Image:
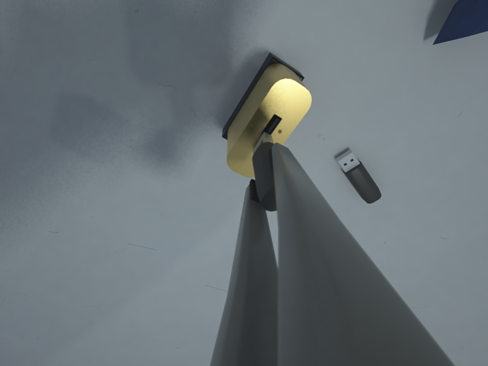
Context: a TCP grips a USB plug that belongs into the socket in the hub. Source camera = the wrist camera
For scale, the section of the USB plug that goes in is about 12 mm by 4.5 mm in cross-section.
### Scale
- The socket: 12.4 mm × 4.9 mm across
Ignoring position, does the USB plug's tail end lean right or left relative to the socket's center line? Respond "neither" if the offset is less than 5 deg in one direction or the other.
neither
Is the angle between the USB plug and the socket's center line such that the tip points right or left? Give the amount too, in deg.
Left, 1 deg
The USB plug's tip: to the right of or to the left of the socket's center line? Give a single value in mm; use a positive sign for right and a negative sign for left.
-6
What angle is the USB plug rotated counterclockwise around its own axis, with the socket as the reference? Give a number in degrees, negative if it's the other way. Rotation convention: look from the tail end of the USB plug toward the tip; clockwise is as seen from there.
4
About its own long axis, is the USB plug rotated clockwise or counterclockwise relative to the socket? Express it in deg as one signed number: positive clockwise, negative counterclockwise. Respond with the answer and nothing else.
-4
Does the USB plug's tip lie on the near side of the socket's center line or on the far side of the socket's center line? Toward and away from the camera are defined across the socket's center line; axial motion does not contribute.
Far side
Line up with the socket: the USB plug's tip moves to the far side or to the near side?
Near side
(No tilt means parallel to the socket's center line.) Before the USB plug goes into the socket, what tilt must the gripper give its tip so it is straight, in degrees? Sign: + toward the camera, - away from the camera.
-2°
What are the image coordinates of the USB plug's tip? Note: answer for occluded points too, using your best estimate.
(262, 143)
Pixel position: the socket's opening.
(271, 126)
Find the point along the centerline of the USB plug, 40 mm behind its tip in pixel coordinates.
(272, 187)
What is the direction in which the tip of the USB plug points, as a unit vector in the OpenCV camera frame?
[-0.05, -0.55, 0.83]
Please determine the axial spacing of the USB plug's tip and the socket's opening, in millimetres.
2 mm
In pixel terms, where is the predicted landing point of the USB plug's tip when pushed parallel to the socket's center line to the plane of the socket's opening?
(261, 141)
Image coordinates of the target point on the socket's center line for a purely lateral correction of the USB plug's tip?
(271, 127)
